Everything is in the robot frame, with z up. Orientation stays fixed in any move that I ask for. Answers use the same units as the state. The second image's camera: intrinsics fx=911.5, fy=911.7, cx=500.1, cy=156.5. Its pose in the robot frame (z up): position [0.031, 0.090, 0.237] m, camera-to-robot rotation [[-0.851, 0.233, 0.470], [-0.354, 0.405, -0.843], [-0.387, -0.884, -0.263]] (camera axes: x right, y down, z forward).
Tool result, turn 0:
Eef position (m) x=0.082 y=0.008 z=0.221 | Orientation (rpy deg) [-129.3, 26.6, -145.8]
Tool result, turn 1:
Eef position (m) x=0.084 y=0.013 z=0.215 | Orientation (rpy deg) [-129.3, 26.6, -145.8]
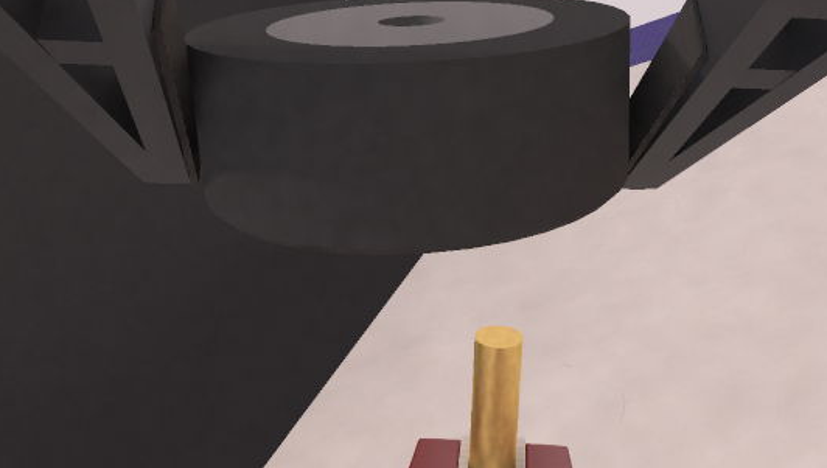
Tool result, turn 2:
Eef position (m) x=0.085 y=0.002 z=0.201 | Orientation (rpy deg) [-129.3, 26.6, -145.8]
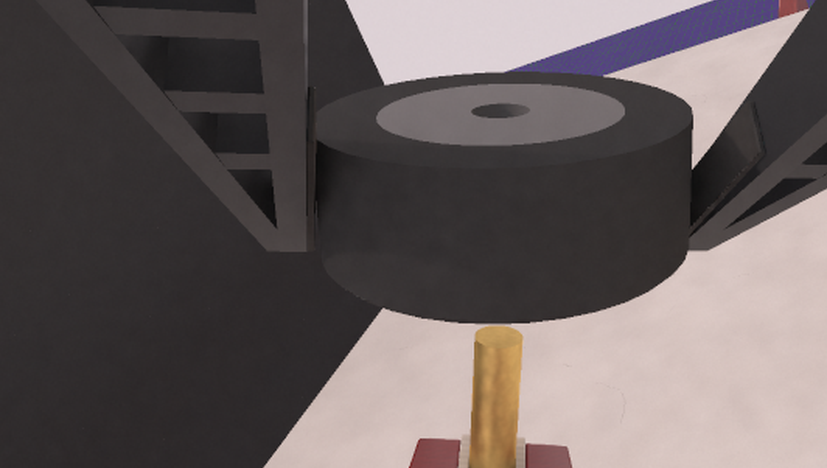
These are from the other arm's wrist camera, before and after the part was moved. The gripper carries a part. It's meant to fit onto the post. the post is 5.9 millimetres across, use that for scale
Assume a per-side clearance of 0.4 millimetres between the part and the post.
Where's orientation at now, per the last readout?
[-129.3, 26.6, -145.8]
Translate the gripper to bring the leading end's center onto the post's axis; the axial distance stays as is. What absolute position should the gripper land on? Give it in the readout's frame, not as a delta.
x=0.085 y=0.002 z=0.201
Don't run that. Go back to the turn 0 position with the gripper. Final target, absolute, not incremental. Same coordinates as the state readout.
x=0.082 y=0.008 z=0.221
